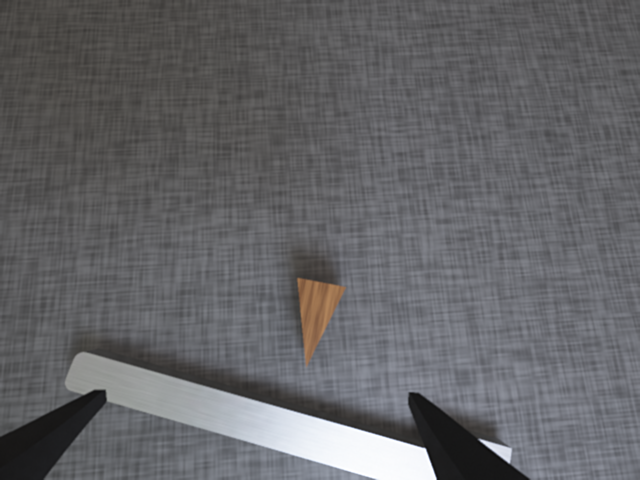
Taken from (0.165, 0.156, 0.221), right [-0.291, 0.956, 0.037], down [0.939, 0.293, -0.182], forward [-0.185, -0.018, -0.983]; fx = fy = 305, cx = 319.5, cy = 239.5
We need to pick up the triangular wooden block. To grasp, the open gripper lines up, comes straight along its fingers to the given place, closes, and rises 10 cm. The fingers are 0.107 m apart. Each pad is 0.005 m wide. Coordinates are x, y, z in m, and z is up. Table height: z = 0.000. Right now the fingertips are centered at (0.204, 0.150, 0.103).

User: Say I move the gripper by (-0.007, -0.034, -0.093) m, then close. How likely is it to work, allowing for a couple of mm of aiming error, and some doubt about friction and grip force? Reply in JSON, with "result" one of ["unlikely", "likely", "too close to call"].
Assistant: {"result": "unlikely"}

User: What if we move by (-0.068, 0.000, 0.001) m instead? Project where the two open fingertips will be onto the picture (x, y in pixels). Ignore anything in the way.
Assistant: (177, 215) and (449, 223)

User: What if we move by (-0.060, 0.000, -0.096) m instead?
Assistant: (232, 262) and (384, 265)

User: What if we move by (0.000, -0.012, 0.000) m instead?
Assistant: (75, 385) and (377, 387)

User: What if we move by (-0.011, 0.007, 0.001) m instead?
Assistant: (137, 371) and (435, 374)

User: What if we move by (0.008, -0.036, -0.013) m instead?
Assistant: (33, 377) and (307, 380)

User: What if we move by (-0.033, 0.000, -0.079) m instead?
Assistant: (210, 299) and (380, 303)
